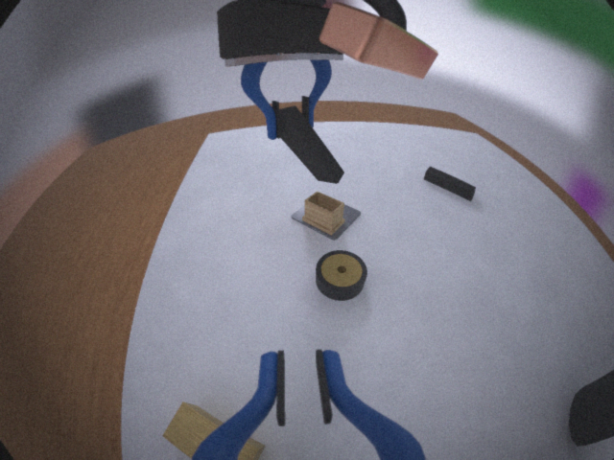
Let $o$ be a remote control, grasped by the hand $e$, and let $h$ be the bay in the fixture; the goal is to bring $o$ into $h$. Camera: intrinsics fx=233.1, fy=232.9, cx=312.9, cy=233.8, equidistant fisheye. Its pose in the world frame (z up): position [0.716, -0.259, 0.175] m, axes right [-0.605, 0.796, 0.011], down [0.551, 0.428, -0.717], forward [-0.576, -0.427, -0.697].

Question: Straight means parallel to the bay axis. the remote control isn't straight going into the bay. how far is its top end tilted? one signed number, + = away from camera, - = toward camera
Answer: -16°

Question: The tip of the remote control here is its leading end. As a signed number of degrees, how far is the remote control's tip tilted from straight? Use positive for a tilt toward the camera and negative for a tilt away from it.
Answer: -16°

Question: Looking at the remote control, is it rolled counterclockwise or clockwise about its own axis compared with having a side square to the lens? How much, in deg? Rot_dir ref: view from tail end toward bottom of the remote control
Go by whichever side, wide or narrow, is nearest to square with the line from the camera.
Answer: 32 degrees counterclockwise

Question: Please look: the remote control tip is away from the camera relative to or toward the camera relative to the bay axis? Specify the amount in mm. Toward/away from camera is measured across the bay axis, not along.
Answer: 14.8 mm away

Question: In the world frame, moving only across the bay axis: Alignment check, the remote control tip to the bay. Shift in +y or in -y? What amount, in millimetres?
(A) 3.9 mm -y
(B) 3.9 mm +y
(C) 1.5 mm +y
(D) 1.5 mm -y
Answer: B

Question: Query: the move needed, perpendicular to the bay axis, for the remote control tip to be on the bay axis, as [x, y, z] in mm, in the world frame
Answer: [15.1, 3.9, 0.0]

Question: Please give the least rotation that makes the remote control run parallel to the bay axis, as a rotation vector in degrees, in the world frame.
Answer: [-19, -29, 0]

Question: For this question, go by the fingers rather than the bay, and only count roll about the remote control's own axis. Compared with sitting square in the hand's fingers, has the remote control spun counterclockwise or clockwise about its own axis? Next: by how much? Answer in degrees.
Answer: 6 degrees counterclockwise

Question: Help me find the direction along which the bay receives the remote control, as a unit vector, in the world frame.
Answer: [0.00, 0.00, -1.00]

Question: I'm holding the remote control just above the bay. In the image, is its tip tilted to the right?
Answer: Yes

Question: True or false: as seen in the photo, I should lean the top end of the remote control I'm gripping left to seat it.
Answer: False

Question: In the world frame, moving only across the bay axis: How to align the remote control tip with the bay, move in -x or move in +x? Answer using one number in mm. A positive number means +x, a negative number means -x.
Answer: 15.1

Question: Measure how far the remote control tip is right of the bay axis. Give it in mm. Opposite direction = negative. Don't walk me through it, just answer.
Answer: 4.8

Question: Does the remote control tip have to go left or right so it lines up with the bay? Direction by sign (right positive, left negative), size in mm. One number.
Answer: -4.8
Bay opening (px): [324, 201]
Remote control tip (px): [330, 176]
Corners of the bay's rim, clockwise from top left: [306, 199], [317, 192], [342, 203], [332, 211]
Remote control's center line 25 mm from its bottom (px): [318, 160]
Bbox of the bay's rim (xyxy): [306, 192, 342, 211]
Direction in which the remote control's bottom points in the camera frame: [0.53, 0.46, 0.72]
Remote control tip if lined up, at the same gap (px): [325, 183]
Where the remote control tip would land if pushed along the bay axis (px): [329, 193]
